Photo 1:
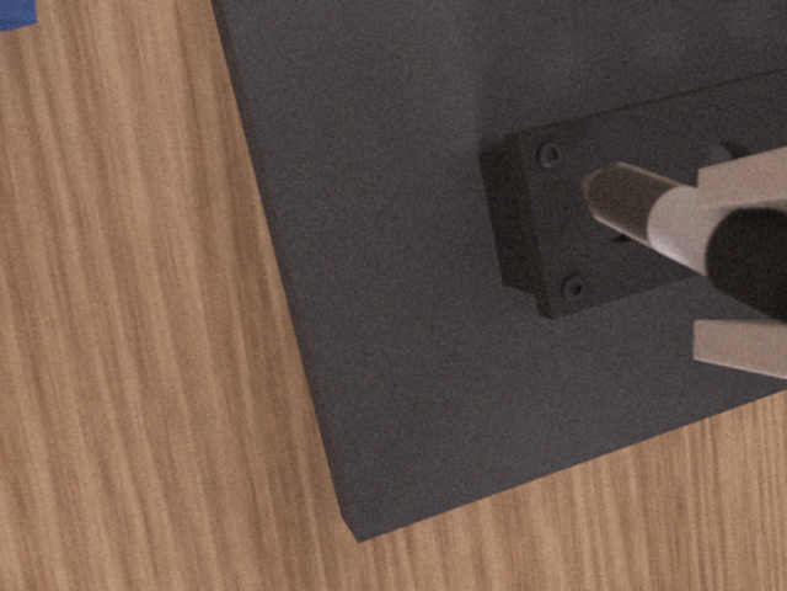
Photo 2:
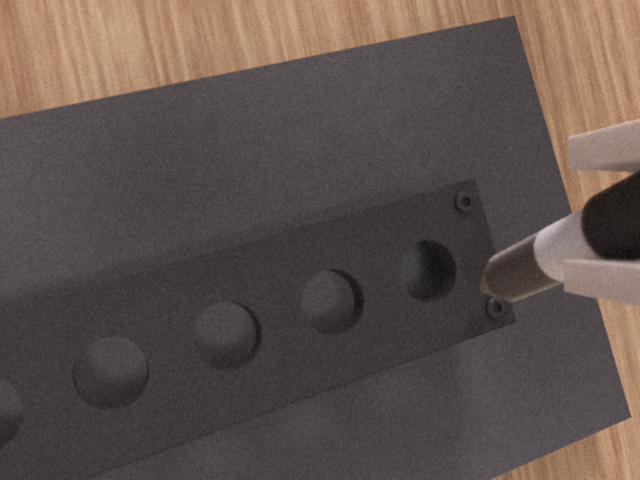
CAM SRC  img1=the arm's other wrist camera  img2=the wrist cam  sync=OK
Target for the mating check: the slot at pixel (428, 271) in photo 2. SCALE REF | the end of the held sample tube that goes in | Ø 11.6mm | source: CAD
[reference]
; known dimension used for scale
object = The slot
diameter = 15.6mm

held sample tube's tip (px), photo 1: [588, 181]
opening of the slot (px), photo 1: [622, 205]
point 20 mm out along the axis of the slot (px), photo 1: [681, 209]
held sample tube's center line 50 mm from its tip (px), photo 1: [758, 255]
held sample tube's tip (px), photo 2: [485, 287]
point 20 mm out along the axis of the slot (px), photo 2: [468, 266]
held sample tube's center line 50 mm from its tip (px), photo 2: [625, 223]
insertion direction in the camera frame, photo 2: [-0.29, 0.08, 0.95]
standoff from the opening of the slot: 6.1 mm
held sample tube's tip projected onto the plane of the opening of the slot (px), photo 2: [472, 288]
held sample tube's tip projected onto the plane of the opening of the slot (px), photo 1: [572, 181]

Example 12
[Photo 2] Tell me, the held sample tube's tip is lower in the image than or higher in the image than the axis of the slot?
lower

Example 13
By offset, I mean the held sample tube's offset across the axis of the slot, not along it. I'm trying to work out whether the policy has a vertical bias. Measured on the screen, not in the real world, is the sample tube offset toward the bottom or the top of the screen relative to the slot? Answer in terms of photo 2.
Bottom

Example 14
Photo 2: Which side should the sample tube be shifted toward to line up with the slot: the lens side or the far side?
the lens side

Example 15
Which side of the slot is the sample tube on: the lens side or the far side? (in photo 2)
the far side

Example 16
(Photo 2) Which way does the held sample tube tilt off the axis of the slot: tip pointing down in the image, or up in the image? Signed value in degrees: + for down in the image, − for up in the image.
12

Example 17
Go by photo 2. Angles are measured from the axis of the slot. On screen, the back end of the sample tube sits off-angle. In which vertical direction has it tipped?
Up
